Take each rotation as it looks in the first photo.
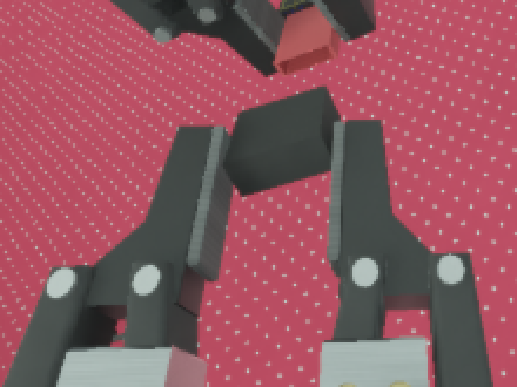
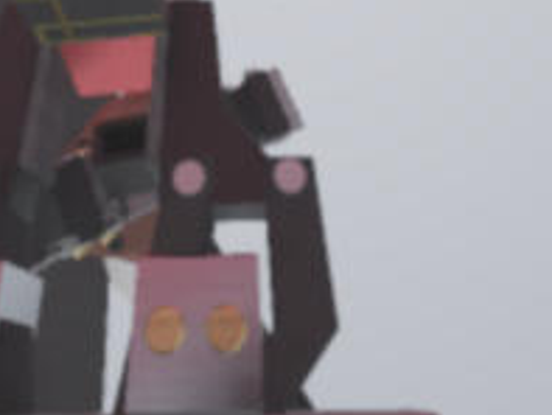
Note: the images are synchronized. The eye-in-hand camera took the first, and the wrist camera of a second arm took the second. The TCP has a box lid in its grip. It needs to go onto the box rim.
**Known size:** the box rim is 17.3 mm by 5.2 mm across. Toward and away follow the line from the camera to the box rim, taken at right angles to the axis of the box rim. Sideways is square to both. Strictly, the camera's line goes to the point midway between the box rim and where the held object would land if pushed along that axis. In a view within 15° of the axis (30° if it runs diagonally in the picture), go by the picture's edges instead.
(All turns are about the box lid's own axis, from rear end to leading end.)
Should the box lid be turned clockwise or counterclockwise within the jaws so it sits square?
Clockwise

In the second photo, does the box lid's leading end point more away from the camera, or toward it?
Toward

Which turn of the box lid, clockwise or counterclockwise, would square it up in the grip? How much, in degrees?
Clockwise, 17°
